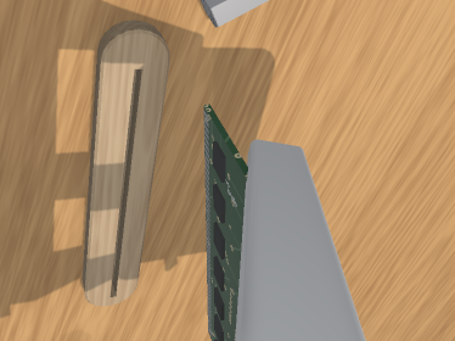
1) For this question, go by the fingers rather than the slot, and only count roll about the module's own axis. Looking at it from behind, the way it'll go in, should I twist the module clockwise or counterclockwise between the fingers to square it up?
clockwise

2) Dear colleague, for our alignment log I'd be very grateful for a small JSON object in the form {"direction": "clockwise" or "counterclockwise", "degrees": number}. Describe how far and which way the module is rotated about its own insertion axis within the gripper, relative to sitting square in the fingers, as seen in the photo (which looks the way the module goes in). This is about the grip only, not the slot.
{"direction": "counterclockwise", "degrees": 11}

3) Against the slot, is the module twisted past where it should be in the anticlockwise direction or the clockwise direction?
anticlockwise

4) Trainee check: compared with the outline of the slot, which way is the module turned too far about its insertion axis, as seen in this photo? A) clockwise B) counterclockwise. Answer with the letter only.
B

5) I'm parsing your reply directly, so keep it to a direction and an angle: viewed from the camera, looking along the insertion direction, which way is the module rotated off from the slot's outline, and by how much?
counterclockwise 11°

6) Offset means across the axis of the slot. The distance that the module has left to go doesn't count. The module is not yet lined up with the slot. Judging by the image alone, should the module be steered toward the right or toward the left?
Toward the left

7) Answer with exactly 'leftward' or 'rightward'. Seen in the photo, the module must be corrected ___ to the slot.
leftward

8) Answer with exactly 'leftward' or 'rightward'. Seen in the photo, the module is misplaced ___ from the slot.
rightward
